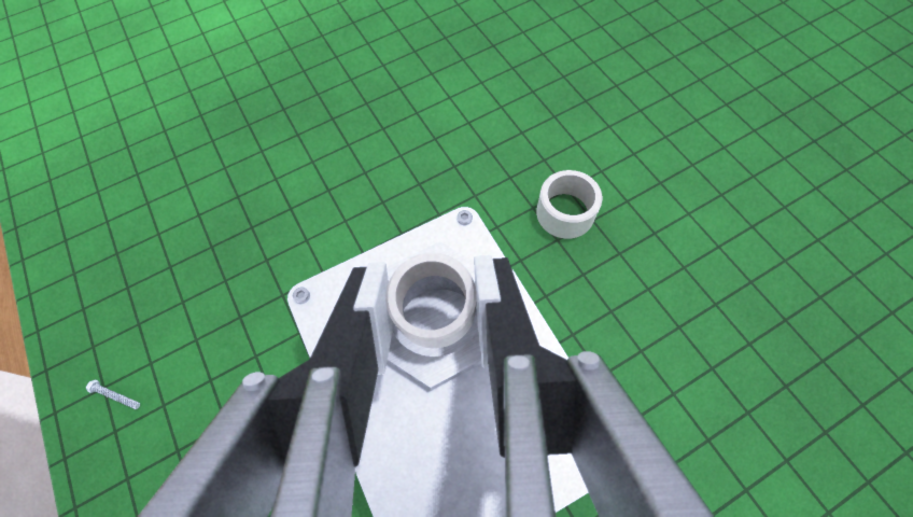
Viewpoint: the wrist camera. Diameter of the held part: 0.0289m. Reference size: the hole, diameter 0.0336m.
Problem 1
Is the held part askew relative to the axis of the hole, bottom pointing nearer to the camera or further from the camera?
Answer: Further
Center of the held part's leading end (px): (434, 306)
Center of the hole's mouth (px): (435, 309)
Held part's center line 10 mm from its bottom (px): (432, 300)
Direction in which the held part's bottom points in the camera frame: [0.03, 0.31, 0.95]
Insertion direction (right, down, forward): [0.03, 0.42, 0.91]
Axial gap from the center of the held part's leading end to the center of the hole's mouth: 4.0 mm
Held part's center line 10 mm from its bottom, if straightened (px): (432, 296)
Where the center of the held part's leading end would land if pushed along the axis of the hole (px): (435, 310)
